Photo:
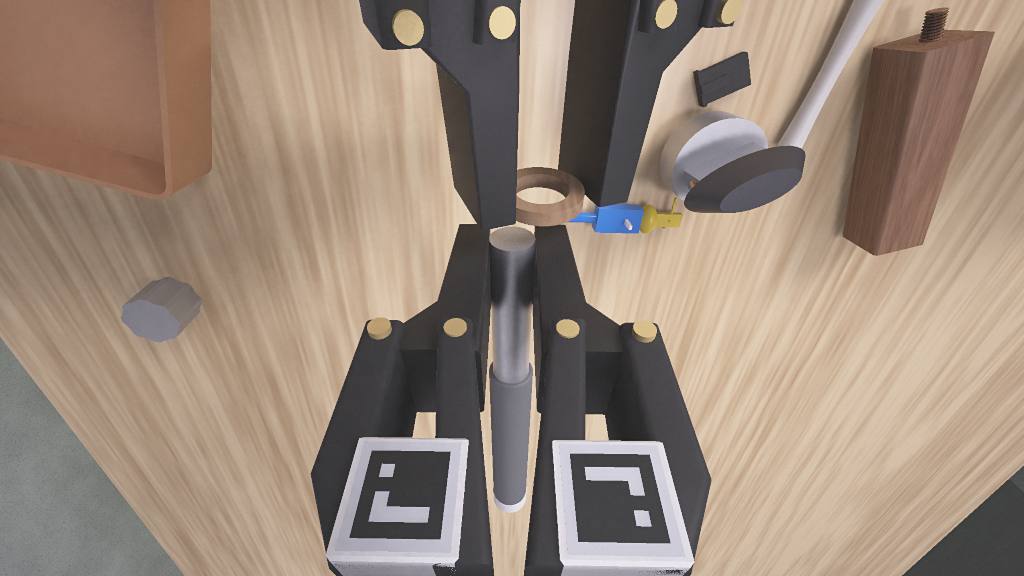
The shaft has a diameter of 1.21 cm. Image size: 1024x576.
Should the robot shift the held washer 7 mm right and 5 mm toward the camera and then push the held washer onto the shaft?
Not yet. That move goes the wrong way. Tilt the held washer's back end 5° away from the camera, pivoting on its leading end. Move the held washer 7 mm left and 5 mm toward the camera. Then guide it straight on.
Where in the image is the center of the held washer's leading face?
(540,202)
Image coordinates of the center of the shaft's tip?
(512,238)
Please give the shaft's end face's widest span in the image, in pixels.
46
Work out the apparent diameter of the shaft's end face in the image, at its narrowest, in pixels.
25
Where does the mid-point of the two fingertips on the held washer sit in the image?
(538,193)
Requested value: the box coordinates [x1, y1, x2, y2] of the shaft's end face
[489, 226, 535, 251]
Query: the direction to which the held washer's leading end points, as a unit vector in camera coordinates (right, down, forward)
[-0.02, 0.72, 0.69]
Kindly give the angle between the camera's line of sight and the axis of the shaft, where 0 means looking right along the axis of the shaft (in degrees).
58
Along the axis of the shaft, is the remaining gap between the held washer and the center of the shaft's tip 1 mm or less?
no
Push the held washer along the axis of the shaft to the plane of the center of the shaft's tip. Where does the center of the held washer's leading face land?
(538,229)
